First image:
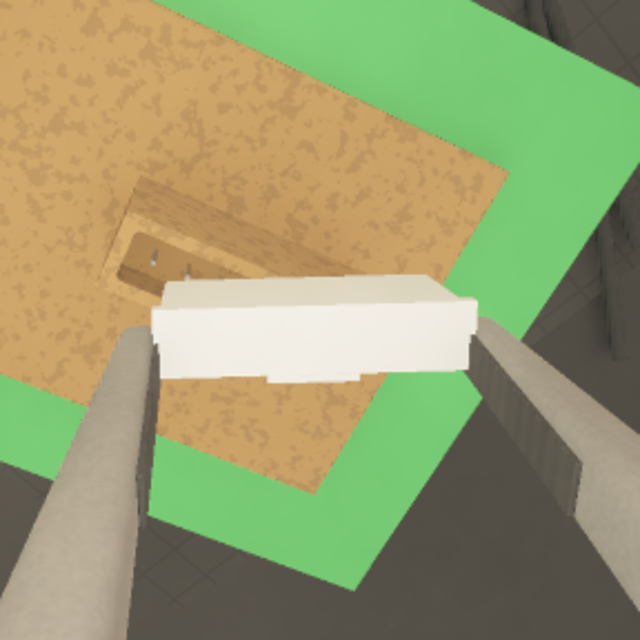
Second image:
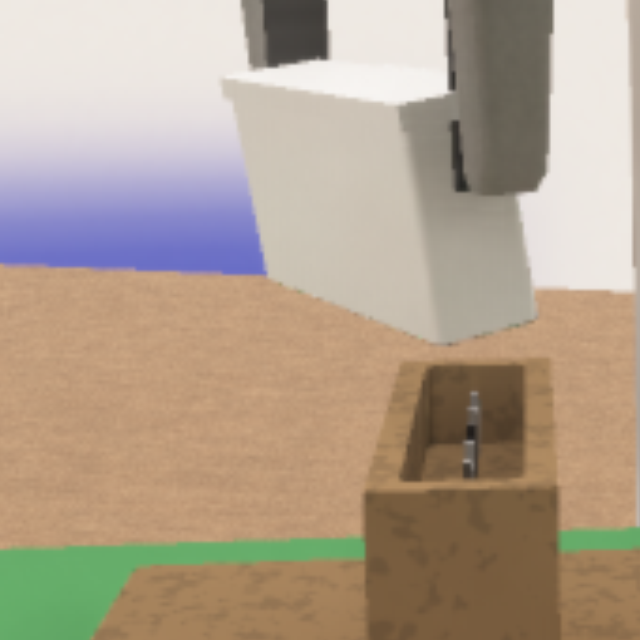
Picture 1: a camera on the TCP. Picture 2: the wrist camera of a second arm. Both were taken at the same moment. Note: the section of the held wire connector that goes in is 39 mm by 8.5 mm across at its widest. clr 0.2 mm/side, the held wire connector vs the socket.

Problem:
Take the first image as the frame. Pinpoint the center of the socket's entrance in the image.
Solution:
(238, 302)
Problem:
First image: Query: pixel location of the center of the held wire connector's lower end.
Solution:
(296, 305)
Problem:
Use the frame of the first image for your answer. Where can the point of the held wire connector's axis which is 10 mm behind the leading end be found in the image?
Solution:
(305, 322)
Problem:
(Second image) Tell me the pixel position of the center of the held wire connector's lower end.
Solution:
(392, 298)
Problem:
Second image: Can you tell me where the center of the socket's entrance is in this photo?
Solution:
(469, 415)
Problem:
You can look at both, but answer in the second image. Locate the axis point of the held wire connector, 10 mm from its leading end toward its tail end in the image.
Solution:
(371, 182)
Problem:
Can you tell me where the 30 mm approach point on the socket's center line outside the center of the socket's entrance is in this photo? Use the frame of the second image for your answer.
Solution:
(461, 46)
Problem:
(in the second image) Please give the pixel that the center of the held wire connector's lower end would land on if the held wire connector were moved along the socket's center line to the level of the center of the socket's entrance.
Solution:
(395, 400)
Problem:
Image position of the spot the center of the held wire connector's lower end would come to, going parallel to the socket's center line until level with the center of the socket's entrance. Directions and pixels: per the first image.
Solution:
(290, 284)
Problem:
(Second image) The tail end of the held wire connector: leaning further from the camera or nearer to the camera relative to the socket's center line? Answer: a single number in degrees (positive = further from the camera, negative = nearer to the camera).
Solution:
-3
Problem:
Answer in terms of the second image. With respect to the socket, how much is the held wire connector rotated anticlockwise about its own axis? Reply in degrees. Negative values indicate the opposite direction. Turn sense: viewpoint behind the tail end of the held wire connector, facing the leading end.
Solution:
26
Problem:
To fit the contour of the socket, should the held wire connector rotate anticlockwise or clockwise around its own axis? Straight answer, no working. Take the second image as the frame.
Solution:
Clockwise
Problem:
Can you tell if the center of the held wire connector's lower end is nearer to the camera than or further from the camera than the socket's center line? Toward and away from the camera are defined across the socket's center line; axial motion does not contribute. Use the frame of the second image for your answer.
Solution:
Further
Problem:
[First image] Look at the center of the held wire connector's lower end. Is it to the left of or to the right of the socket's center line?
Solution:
Right
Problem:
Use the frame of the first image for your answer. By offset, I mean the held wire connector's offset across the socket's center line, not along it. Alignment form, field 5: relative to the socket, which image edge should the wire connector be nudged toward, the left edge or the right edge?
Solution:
Left edge
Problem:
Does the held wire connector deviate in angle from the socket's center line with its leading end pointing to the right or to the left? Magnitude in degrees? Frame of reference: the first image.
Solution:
2 degrees left
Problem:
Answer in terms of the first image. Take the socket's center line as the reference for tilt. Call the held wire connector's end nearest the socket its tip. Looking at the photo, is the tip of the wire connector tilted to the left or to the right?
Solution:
To the left.
